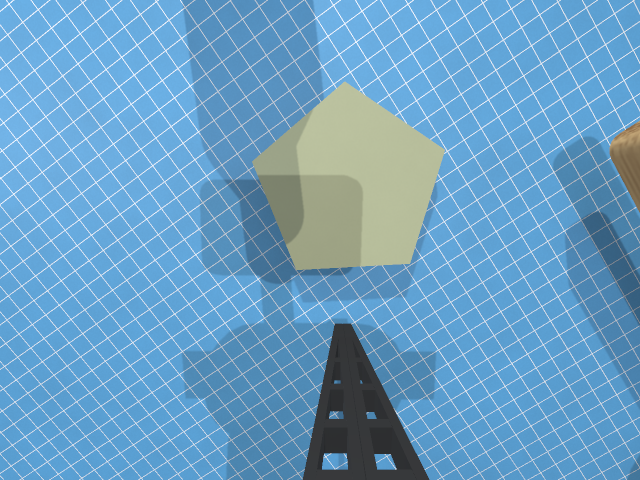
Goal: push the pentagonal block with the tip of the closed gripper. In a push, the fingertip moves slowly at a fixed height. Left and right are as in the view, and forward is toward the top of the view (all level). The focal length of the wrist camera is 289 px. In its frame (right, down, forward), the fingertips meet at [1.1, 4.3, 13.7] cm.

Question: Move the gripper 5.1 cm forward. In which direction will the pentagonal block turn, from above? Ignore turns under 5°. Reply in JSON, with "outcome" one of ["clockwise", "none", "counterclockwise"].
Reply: {"outcome": "none"}
